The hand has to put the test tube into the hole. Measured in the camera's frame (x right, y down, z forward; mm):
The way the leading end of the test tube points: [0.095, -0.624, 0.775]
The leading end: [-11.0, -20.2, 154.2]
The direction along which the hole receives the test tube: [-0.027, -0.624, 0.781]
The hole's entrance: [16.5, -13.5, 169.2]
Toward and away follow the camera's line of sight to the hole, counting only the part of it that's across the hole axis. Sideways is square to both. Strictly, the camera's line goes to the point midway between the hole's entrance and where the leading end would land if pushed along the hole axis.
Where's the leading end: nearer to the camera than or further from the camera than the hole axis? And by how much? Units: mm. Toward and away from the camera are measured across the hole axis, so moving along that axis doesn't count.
Nearer, 17 mm
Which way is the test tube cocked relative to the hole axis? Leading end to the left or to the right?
Right
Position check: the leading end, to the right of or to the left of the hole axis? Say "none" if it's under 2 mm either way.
Left
